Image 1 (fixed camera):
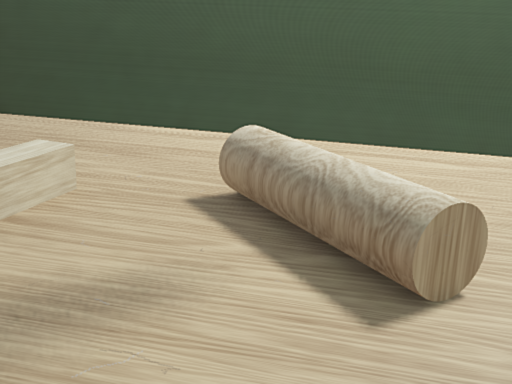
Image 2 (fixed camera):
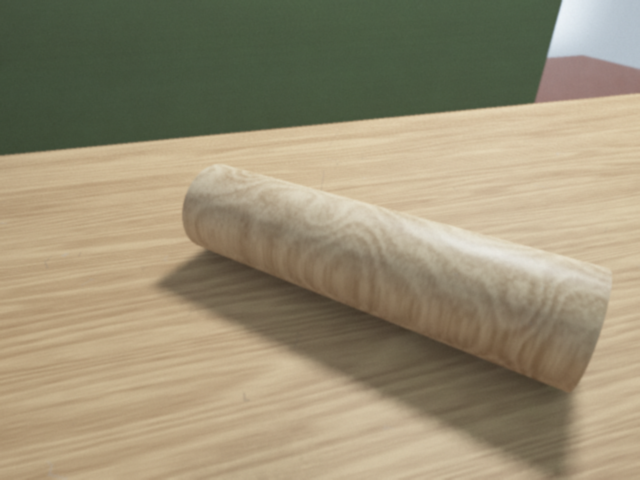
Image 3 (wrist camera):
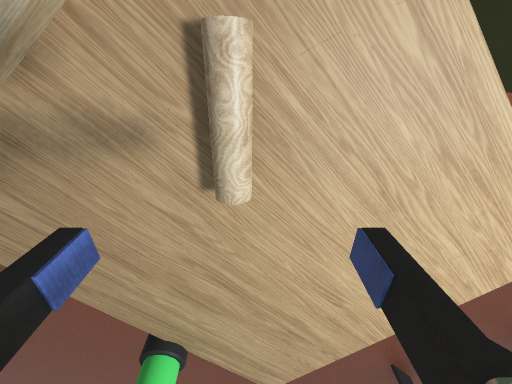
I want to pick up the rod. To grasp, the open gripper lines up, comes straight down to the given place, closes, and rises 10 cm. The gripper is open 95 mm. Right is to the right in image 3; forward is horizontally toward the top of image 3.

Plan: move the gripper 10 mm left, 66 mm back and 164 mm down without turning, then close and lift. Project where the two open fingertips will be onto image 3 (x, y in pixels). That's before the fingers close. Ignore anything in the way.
(193, 190) and (276, 190)

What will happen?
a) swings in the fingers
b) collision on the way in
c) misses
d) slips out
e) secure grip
e

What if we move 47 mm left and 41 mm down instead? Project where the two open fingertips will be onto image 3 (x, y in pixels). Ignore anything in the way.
(52, 191) and (233, 191)

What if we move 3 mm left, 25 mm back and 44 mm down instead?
(151, 225) and (310, 225)
